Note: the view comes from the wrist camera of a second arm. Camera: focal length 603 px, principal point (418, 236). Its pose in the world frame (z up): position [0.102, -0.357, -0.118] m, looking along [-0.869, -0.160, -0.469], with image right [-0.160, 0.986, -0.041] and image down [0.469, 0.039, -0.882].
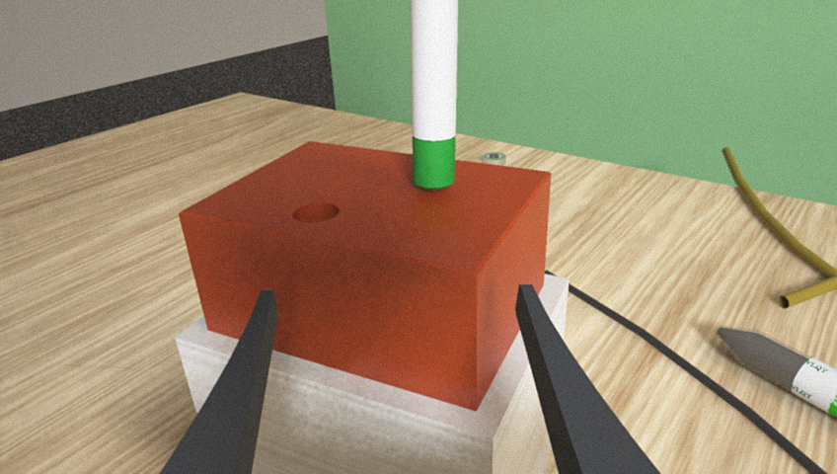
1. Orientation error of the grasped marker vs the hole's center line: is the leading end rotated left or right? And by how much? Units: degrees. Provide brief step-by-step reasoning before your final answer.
Leading end at (433, 183)
30 mm back along its center line: (433, 70)
If it were straight, that would be at (430, 71)
The difference has a component of 4.1 px right
At about 4.0 px/mm, that's 4.1 / 4.0 = 1.0 mm
Its tail end leans asin(1.0 / 30) = 2° that way, so its leading end points left
=> Left, 2°
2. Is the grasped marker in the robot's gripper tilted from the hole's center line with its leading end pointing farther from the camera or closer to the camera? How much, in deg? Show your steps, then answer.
Leading end at (433, 183)
30 mm back along its center line: (433, 70)
If it were straight, that would be at (430, 71)
The difference has a component of 0.8 px farther from the camera
At about 1.0 px/mm, that's 0.8 / 1.0 = 0.8 mm
Its tail end leans asin(0.8 / 30) = 2° that way, so its leading end points closer to the camera
=> Closer, 2°
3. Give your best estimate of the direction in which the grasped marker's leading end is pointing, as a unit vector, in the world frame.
[0.03, -0.03, -1.00]
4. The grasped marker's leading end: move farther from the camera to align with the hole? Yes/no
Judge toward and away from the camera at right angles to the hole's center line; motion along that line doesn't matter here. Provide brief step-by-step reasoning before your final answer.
Leading end at (433, 183), hole at (316, 212)
Gap along the axis ≈ 1.6 mm
Pushed straight in, it lands at (433, 189)
Its miss has a component of 14.4 px farther from the camera
Scale that way ≈ 1.56 px/mm
Offset = 14.4 / 1.56 = 9.2 mm
=> No
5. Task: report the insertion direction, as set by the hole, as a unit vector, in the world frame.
[0.00, 0.00, -1.00]
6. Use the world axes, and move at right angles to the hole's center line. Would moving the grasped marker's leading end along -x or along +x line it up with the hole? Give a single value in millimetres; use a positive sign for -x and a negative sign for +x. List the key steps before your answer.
Move right ≈ -31.4 mm, along [-0.25, 0.97, 0.00]
Move farther from the camera ≈ -9.3 mm, along [-0.97, -0.25, 0.00]
x: -31.4 × -0.25 + -9.3 × -0.97 = 16.9 mm
=> -16.9
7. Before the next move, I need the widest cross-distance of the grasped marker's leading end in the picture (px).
34 px
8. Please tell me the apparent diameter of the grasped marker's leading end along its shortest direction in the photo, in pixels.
13 px
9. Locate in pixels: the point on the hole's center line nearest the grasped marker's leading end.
(315, 206)
